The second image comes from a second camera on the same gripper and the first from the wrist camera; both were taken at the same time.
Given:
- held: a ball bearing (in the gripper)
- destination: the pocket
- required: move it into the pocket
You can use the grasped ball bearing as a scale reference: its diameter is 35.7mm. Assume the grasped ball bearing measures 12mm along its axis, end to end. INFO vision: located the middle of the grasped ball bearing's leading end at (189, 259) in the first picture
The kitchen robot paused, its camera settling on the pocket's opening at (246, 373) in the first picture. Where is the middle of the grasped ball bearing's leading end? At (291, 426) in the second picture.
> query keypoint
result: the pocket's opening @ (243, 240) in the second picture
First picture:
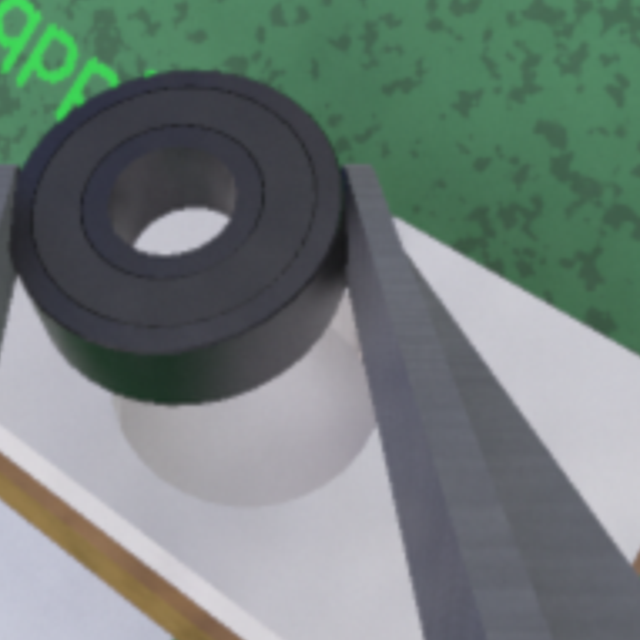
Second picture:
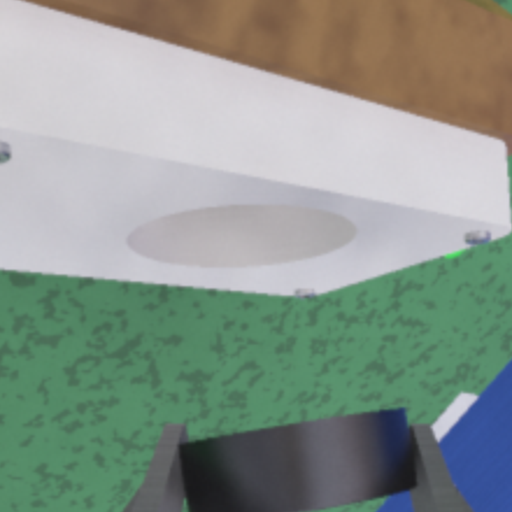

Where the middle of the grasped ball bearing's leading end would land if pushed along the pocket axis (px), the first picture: (202, 374)

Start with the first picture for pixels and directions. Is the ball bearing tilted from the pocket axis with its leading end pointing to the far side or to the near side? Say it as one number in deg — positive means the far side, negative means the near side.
-1

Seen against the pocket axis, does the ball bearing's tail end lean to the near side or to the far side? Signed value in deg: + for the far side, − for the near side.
1
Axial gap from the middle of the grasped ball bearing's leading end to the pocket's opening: 30 mm
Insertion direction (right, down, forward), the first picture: [0.06, 0.57, 0.82]
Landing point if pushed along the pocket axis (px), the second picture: (279, 238)
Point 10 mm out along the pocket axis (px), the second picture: (246, 303)
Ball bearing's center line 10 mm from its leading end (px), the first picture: (174, 209)
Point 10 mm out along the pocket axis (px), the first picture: (244, 339)

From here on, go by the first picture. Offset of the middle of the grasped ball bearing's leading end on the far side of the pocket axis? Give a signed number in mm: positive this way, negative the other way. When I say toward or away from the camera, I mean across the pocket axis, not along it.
0
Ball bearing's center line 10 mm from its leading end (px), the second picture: (301, 490)

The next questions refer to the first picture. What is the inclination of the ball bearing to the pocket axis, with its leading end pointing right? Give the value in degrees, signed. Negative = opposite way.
6

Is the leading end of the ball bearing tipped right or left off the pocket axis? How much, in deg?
Right, 6°
